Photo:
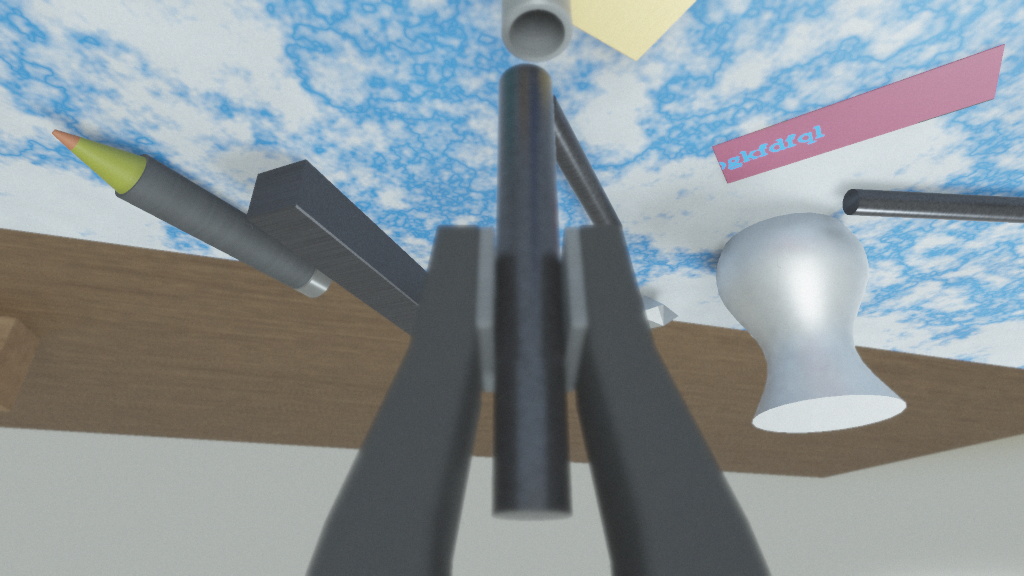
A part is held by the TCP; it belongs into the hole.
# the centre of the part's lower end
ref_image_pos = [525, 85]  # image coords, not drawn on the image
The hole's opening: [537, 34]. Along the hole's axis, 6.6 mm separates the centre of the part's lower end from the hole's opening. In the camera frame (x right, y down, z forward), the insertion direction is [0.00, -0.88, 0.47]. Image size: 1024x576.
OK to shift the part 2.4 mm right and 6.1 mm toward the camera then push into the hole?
Yes. It's already straight, so go ahead.
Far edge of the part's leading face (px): [526, 105]
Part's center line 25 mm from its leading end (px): [527, 189]
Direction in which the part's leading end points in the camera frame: [0.00, -0.88, 0.47]
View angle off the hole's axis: 38°
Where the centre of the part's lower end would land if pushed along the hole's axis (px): [525, 61]
